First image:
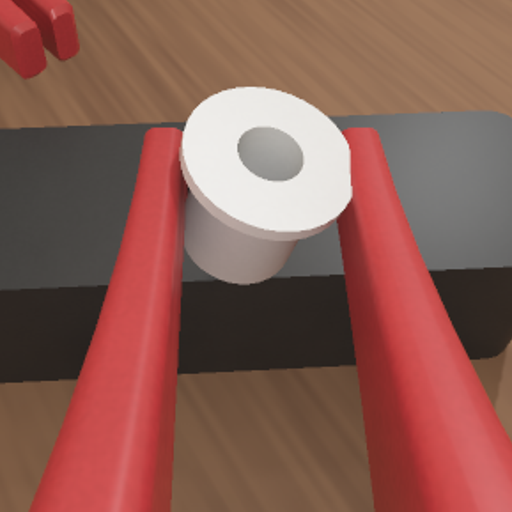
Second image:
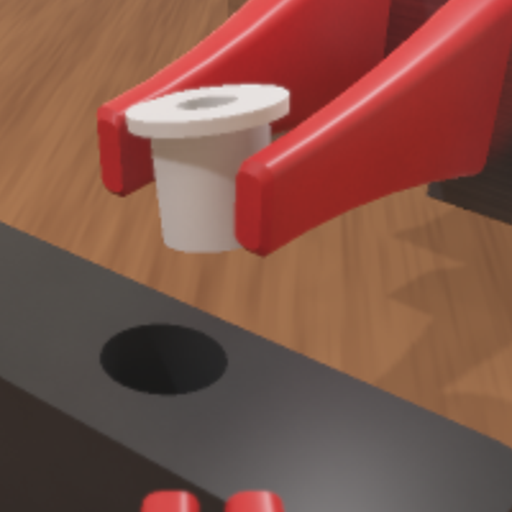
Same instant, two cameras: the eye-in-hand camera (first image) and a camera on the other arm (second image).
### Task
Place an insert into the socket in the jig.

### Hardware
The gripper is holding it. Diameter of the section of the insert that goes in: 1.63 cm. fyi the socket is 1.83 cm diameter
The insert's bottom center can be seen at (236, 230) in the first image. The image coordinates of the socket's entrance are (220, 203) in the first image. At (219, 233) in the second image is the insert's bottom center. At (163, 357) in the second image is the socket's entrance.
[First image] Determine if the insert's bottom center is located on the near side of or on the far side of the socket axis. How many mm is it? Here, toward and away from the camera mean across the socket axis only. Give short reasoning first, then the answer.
The first image: bottom at (236, 230), socket at (220, 203)
The second image: bottom at (219, 233), socket at (163, 357)
Let g be the gap along the axis, d the offset away from the first image's camera, and s the offset to the right in the first image
s ≈ 2.4 mm
In the first image it looks -3.9 mm out along the axis: 0.56 g + 0.83 d - 0.02 s = -3.9
In the second image it looks 18.3 mm out along the axis: 0.83 g - 0.42 d + 0.36 s = 18.3
Solving: g = 13.9 mm, d = -14.0 mm
Answer: near side, 14.0 mm
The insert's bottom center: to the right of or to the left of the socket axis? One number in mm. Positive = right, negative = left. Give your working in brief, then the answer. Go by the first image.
Bottom at (236, 230), socket at (220, 203)
Gap along the axis ≈ 13.8 mm
Pushed straight in, it lands at (235, 278)
Its miss has a component of 14.8 px right
Scale that way ≈ 6.1 px/mm
Offset = 14.8 / 6.1 = 2.4 mm
Answer: 2.4
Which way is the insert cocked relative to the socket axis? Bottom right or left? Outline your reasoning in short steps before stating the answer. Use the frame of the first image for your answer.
Bottom at (236, 230)
10 mm back along its center line: (254, 190)
If it were straight, that would be at (237, 189)
The difference has a component of 17.0 px right
At about 7.61 px/mm, that's 17.0 / 7.61 = 2.2 mm
Its top leans asin(2.2 / 10) = 13° that way, so its bottom points left
Answer: left
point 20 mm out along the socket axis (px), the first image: (219, 127)
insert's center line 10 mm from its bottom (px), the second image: (212, 163)
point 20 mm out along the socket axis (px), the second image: (169, 229)
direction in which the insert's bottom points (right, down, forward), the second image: [0.13, 0.86, 0.49]
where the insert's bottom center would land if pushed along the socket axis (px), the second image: (213, 315)
